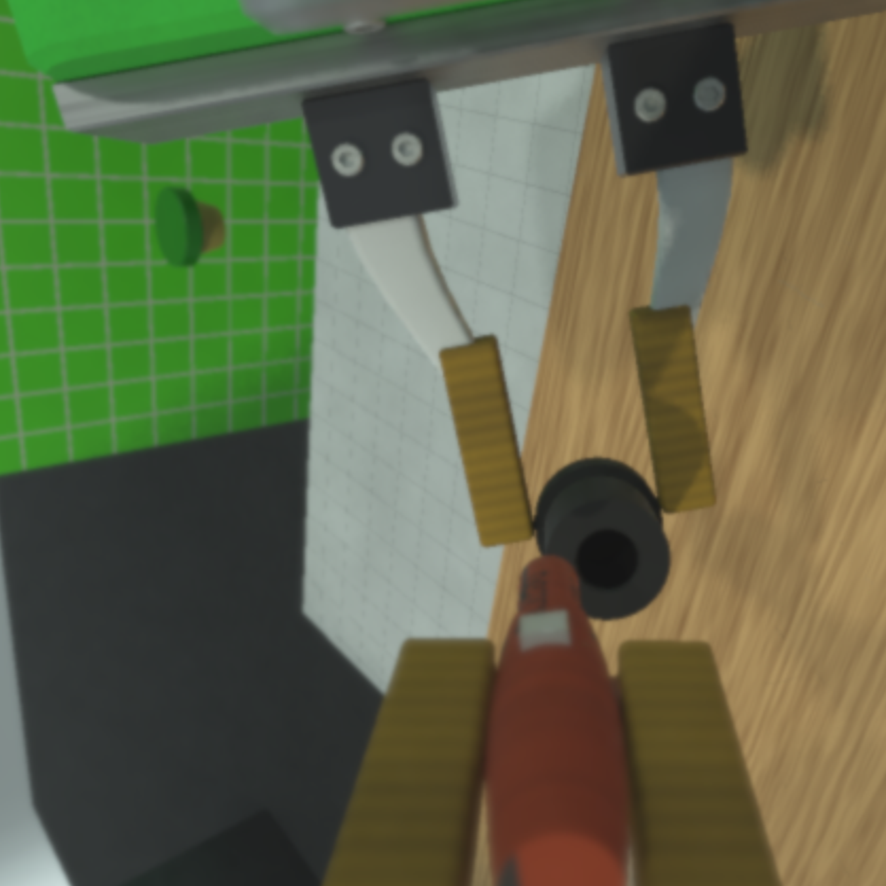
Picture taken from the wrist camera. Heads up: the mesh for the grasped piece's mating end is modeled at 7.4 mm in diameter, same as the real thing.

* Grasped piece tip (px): (548, 582)
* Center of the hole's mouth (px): (608, 560)
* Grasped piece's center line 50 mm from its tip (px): (558, 843)
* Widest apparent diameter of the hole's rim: 61 px
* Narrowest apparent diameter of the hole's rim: 59 px
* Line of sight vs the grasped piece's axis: 19.6°

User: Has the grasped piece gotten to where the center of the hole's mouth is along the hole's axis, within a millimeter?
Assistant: No
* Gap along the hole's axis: 9.0 mm
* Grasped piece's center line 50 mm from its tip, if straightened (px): (558, 843)
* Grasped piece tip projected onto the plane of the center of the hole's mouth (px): (547, 560)

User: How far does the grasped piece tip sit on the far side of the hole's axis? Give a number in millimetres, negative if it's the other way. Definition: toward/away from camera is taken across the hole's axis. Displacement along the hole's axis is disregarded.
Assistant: -1.4

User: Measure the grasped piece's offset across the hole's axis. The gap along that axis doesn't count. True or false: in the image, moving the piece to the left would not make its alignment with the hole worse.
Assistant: False
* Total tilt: 0.0°
